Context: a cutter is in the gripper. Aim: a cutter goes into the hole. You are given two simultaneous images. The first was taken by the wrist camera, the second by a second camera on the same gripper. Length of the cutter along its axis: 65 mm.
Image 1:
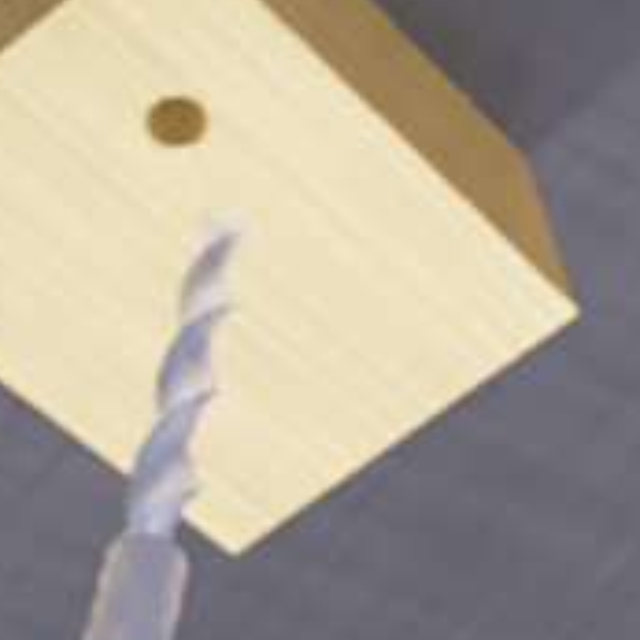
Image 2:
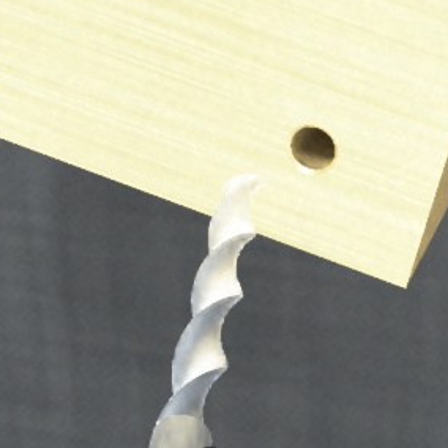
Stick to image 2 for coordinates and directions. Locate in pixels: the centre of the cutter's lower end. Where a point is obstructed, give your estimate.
[244, 183]
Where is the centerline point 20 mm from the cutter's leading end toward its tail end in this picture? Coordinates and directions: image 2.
[214, 307]
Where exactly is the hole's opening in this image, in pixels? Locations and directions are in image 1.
[177, 125]
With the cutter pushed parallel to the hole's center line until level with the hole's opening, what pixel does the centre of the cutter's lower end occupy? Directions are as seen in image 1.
[218, 148]
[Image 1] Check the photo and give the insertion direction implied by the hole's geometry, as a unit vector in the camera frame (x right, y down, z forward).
[-0.16, -0.57, 0.80]
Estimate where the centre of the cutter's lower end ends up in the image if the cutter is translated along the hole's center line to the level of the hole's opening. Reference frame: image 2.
[276, 144]
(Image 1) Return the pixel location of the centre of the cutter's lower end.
[227, 222]
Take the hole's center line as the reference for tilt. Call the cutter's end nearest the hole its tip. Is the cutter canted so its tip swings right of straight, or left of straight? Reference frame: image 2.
Left
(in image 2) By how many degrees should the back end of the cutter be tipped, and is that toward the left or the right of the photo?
13°, toward the left.
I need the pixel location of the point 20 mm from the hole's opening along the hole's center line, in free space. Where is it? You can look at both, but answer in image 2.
[234, 252]
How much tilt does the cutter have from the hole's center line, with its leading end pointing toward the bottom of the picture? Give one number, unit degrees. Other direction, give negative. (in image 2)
-1
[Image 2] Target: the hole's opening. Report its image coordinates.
[311, 150]
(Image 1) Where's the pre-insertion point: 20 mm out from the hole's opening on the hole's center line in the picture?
[196, 312]
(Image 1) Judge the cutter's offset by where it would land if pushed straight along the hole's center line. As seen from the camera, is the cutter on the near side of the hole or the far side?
far
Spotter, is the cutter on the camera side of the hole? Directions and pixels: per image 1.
No
